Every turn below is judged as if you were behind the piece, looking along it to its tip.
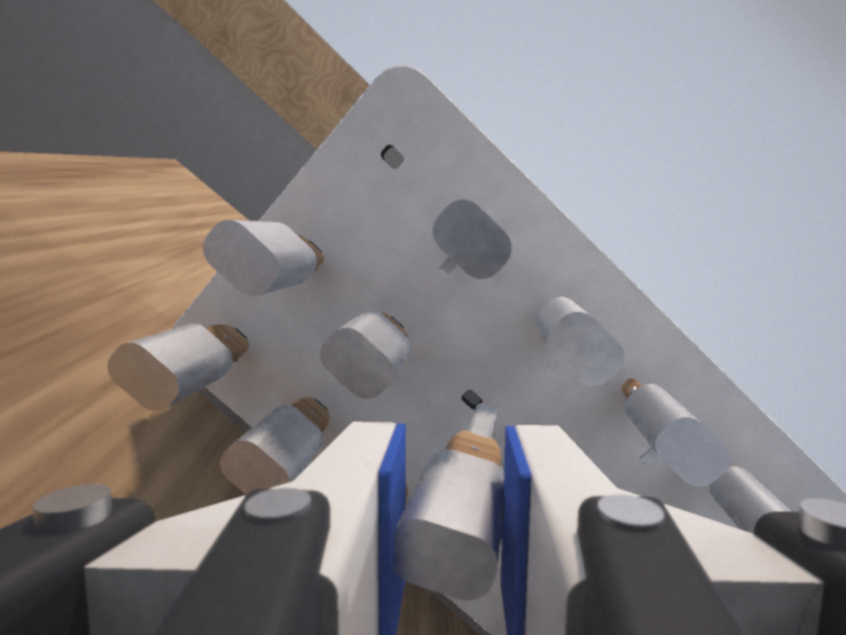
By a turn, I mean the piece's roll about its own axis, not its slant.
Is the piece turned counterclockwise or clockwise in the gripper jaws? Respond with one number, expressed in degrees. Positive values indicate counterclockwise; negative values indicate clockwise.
-13
